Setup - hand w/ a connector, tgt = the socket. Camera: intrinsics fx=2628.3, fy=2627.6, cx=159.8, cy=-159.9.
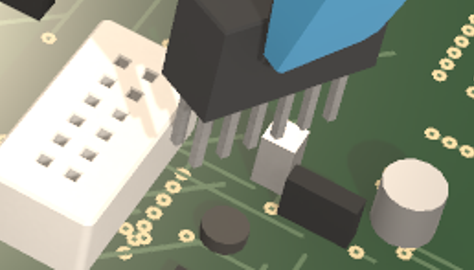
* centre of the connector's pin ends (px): (253, 129)
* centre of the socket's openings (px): (98, 116)
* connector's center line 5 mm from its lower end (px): (262, 95)
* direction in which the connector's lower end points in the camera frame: [-0.17, 0.78, 0.60]
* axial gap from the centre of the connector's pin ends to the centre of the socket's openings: 0.85 cm
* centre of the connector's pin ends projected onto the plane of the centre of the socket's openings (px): (240, 181)
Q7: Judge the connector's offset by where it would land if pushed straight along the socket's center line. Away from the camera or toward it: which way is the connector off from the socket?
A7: toward
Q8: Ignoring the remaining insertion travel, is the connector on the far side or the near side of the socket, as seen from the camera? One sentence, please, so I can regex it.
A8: It is on the near side.
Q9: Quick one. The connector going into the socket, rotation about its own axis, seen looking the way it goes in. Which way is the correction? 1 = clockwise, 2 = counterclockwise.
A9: 2
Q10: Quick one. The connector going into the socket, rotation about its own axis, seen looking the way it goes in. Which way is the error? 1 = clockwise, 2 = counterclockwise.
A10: 1
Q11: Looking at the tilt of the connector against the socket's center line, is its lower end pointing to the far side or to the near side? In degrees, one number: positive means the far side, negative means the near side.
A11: -4.7
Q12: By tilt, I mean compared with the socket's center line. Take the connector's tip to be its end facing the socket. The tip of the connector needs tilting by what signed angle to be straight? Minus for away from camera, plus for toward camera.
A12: -4.7°
